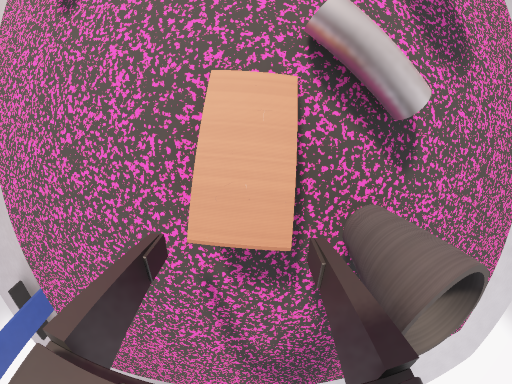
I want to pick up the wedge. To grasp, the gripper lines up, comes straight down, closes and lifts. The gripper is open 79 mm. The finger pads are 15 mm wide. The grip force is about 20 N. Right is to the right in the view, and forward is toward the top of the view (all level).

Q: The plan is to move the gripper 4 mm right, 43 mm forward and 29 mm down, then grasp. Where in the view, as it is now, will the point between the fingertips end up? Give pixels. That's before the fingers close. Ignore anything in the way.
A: [244, 160]

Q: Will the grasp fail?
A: No

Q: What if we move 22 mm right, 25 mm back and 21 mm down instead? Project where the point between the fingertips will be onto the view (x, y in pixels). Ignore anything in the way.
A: [271, 263]

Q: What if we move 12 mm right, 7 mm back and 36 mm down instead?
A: [257, 230]

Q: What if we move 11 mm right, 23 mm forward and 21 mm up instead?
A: [255, 229]

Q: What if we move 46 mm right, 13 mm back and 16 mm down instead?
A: [310, 251]

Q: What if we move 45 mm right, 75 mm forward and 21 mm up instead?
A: [347, 97]

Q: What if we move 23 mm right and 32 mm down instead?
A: [274, 223]
